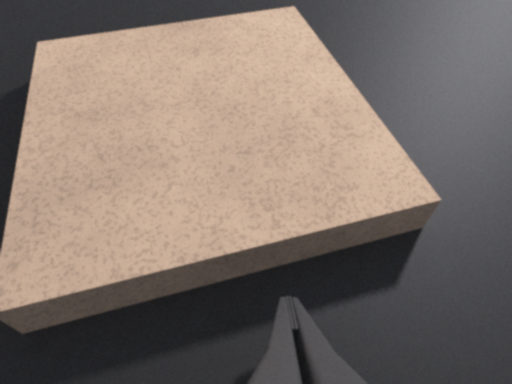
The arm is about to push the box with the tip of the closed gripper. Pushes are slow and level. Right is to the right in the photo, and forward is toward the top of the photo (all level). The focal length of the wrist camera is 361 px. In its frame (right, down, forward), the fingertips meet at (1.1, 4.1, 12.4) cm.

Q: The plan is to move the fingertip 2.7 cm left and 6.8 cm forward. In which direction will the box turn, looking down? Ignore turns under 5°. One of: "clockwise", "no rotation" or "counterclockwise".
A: no rotation

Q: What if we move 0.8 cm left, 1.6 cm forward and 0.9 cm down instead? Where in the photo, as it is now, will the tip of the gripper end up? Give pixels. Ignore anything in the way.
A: (263, 280)

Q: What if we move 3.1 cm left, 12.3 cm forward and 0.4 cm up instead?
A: (219, 87)

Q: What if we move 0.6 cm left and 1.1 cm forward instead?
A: (269, 283)

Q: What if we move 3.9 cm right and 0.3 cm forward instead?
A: (399, 303)
